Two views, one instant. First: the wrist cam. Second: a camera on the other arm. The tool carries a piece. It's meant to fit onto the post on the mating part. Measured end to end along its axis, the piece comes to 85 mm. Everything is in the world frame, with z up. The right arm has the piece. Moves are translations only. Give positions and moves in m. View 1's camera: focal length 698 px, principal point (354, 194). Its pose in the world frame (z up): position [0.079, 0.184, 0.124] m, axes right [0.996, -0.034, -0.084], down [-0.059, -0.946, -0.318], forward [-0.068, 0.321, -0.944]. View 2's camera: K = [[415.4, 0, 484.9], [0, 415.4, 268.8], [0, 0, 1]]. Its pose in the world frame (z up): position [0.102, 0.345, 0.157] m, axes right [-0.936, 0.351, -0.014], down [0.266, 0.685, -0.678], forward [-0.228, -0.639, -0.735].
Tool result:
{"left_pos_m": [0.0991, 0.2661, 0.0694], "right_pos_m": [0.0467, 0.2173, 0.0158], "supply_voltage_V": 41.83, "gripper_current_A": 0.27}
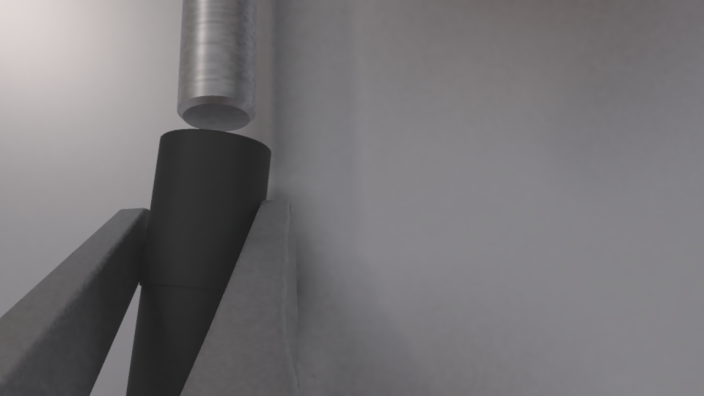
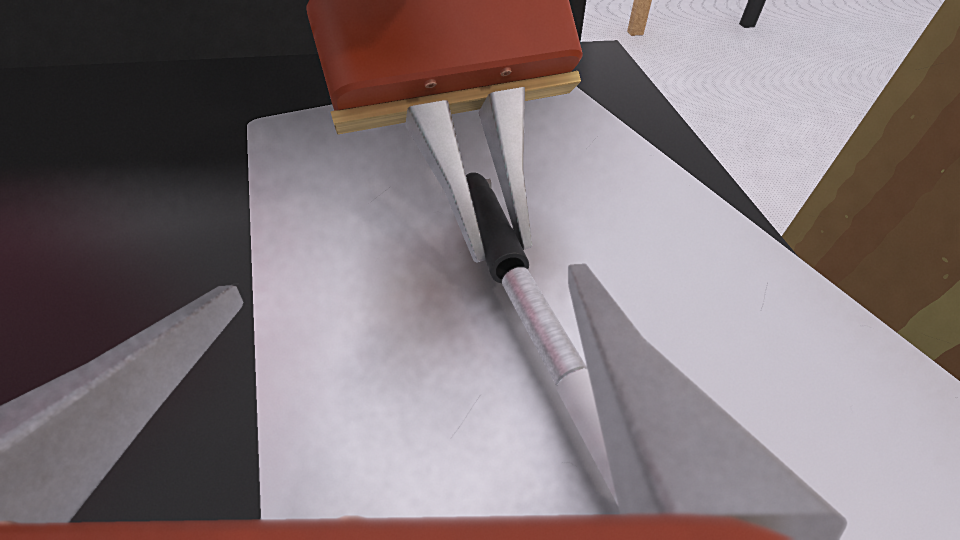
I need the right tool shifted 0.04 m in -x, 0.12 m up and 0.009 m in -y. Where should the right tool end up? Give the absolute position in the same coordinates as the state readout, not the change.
[0.0067, 0.2083, 0.1358]

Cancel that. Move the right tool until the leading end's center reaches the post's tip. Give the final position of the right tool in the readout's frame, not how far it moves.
[0.0465, 0.2222, 0.0158]
